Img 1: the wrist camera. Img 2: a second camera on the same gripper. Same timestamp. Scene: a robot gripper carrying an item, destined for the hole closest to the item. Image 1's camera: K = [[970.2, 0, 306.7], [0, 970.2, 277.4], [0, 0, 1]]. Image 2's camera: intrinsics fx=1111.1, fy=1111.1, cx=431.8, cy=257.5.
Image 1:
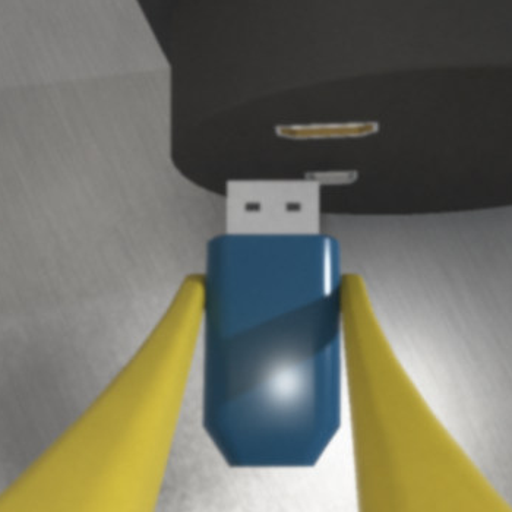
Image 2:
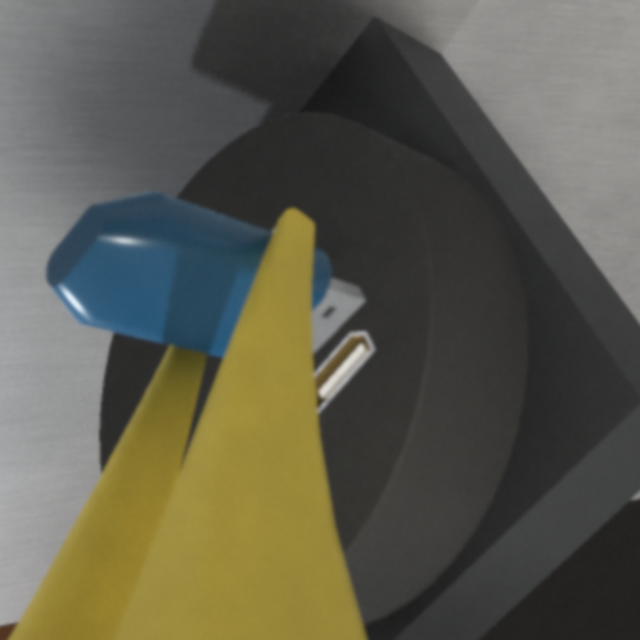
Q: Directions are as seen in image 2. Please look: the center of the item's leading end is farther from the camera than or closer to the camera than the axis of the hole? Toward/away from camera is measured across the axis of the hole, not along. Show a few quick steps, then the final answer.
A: Image 2: tip at (331, 320), hole at (337, 369)
Image 1: tip at (273, 184), hole at (327, 130)
Let g be the gap along the axis, d the offset away from image 2's camera, and s the offset downward in image 2
s ≈ -6.8 mm
In image 2 it looks 2.8 mm out along the axis: 0.76 g + 0.65 d + 0.02 s = 2.8
In image 1 it looks -8.6 mm across the axis (right is positive): 0.61 d + 0.79 s = -8.6
Solving: g = 8.4 mm, d = -5.3 mm
Answer: closer
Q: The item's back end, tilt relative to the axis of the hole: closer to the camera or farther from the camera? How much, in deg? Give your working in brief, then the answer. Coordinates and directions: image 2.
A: If it were straight, the item would be seen about 50° from end-on
It's seen about 47° from end-on
Its back end leans 50 - 47 = 3° closer to the camera, so its tip points farther from the camera
Answer: closer, 3°
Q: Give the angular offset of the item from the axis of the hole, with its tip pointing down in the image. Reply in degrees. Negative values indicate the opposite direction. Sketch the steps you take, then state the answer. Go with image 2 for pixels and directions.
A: Tip at (331, 320)
30 mm back along its center line: (164, 272)
If it were straight, that would be at (159, 269)
The difference has a component of 1.4 px down in the image
At about 7.81 px/mm, that's 1.4 / 7.81 = 0.2 mm
Its back end leans asin(0.2 / 30) = 0° that way
Answer: 0
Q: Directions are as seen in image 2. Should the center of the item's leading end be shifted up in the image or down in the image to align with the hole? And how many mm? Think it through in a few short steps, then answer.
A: Tip at (331, 320), hole at (337, 369)
Gap along the axis ≈ 8.2 mm
Pushed straight in, it lands at (371, 332)
Its miss has a component of 44.7 px up in the image
Scale that way ≈ 6.53 px/mm
Offset = 44.7 / 6.53 = 6.8 mm
Answer: down, 6.8 mm
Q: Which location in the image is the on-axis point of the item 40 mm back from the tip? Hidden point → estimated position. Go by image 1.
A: (271, 445)
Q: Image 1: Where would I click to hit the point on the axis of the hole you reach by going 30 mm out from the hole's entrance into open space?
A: (332, 321)
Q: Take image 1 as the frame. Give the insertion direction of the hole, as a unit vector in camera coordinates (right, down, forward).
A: [-0.03, -0.99, 0.16]
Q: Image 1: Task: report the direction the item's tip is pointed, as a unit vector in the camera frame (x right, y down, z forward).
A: [0.00, -0.98, 0.20]
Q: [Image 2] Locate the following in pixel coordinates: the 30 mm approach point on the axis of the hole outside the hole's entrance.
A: (176, 328)
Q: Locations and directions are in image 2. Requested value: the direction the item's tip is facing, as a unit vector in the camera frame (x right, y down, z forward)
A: [0.64, 0.25, 0.72]
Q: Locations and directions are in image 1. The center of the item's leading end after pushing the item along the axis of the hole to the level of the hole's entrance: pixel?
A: (272, 132)
